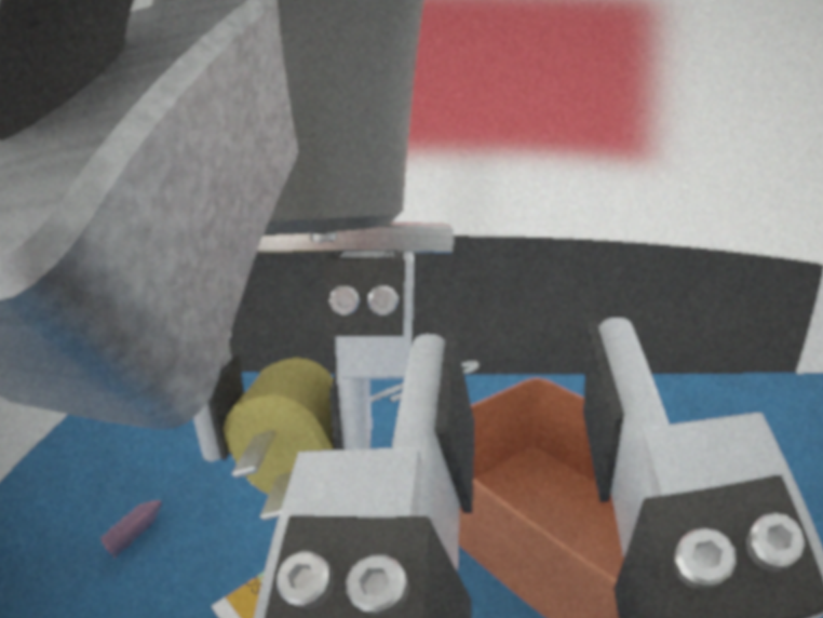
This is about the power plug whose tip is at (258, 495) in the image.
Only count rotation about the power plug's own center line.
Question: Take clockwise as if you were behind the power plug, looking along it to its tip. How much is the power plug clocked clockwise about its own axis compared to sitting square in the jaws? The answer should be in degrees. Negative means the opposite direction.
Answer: 20
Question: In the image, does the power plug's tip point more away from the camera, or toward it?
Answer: toward
